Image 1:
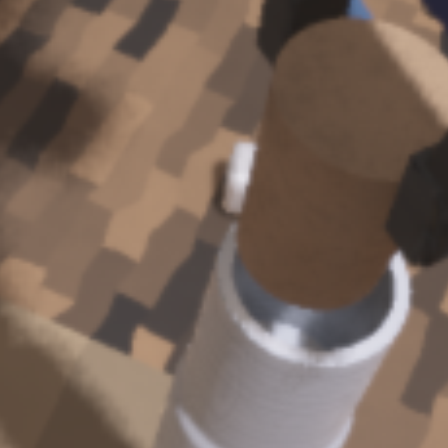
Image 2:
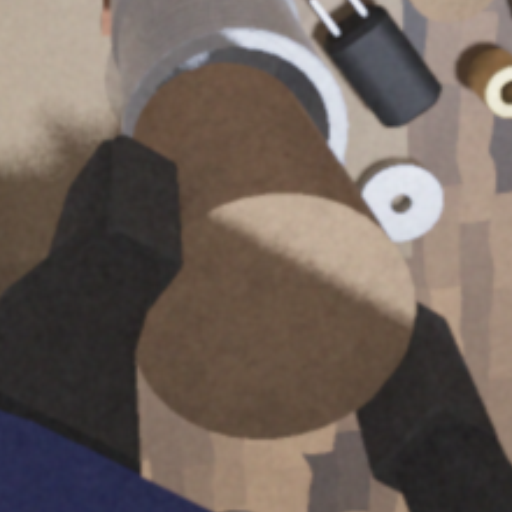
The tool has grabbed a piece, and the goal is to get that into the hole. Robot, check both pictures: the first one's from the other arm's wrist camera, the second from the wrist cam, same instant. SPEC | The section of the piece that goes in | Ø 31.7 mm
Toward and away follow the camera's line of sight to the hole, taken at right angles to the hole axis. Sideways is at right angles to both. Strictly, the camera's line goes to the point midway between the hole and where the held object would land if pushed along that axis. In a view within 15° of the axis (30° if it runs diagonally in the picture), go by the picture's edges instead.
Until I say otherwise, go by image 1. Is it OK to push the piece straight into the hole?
No. Move the piece 3.0 mm to the right and 2.0 mm toward the viewer. Then push it straight in.
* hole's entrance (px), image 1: (314, 277)
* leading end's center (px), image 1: (311, 243)
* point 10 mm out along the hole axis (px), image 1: (326, 249)
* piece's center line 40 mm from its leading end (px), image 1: (366, 114)
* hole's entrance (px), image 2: (235, 136)
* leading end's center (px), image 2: (221, 147)
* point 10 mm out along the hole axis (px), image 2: (243, 163)
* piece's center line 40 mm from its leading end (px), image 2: (265, 295)
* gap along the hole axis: 7.1 mm
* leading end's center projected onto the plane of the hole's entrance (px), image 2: (216, 128)
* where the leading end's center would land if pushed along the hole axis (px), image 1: (303, 263)
